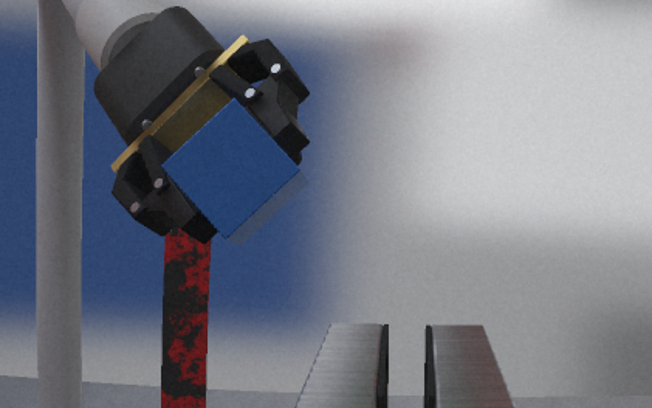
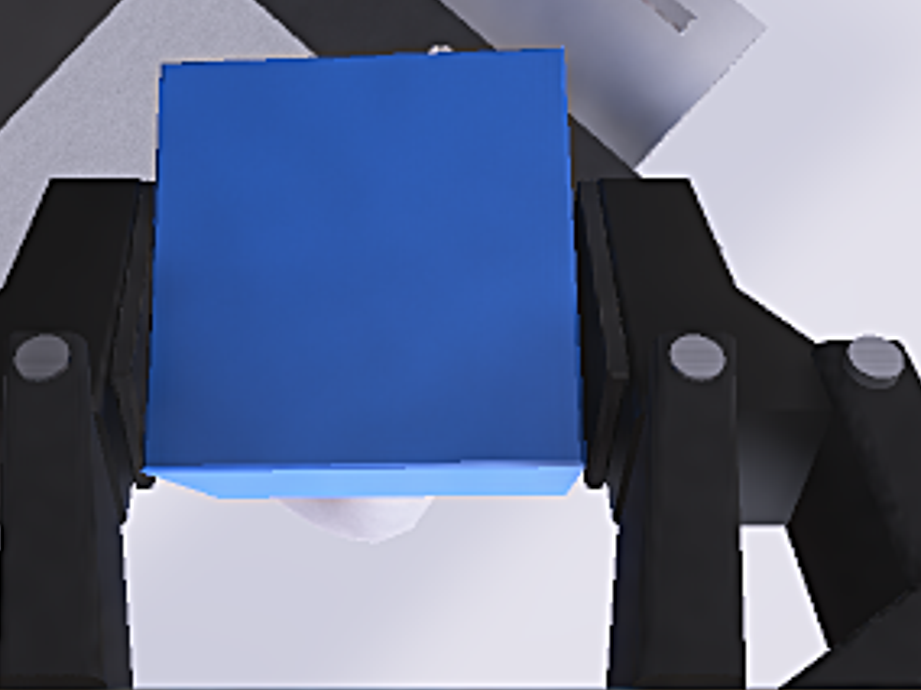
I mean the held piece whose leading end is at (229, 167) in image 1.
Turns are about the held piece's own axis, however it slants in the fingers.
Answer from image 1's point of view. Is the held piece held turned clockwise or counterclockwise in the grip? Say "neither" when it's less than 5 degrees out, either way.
neither
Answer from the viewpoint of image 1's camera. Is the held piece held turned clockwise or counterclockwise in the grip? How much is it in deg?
0 degrees
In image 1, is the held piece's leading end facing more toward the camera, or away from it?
toward
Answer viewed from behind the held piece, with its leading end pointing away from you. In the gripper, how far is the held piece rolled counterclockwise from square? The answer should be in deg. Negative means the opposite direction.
0
